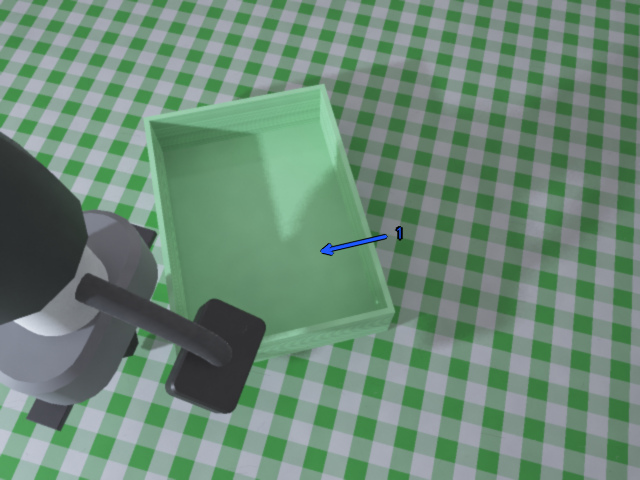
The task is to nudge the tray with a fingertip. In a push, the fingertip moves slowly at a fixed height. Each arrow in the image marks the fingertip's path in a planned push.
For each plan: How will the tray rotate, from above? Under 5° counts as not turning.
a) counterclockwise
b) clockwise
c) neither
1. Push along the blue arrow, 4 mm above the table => b
